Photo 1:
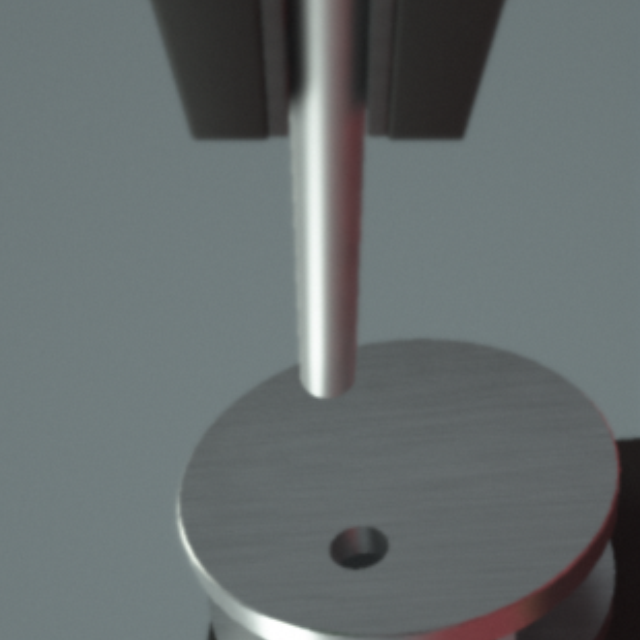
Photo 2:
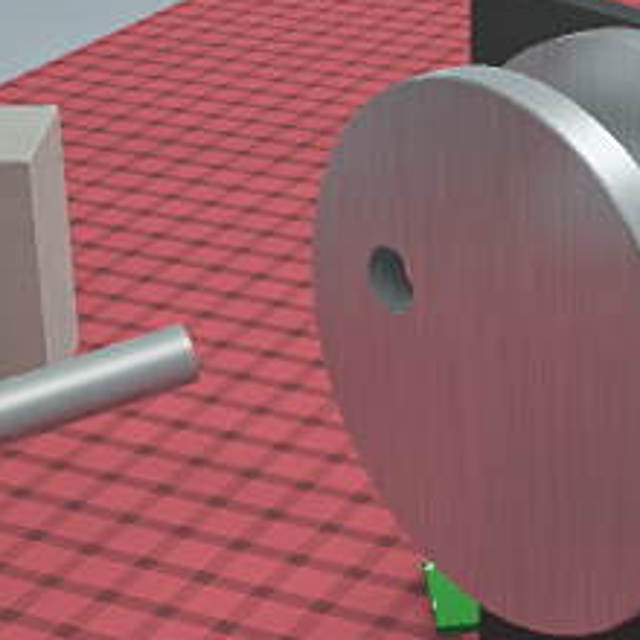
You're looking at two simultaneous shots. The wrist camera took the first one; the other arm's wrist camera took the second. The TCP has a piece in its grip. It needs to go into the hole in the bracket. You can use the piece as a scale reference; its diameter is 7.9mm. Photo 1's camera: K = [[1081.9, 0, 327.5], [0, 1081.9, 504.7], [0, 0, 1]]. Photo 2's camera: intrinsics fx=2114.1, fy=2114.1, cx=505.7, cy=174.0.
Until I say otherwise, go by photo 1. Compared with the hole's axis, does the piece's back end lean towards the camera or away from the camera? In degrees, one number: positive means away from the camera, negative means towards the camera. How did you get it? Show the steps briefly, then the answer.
If it were straight, the piece would be seen about 54° from end-on
It's seen about 35° from end-on
Its back end leans 54 - 35 = 19° towards the camera, so its tip points away from the camera
Answer: -19
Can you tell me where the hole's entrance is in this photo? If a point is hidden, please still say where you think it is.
(358, 547)
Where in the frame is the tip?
(328, 375)
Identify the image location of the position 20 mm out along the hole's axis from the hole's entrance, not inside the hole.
(342, 455)
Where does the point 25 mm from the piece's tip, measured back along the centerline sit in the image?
(328, 256)
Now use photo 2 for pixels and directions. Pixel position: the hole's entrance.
(390, 279)
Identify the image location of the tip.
(189, 352)
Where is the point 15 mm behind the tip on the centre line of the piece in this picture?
(75, 389)
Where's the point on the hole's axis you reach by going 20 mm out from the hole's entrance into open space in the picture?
(272, 320)
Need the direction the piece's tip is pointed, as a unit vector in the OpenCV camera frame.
[0.91, -0.29, 0.31]
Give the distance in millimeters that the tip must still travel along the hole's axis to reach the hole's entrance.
34.1 mm
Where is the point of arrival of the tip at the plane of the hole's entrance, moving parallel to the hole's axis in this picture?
(396, 281)
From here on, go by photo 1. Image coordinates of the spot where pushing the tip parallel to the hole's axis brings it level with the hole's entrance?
(357, 541)
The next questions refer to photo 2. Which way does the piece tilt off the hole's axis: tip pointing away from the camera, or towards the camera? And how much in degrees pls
20° towards
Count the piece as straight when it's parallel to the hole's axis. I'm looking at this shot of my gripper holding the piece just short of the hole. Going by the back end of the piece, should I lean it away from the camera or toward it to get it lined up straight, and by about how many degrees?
Toward the camera, 20°
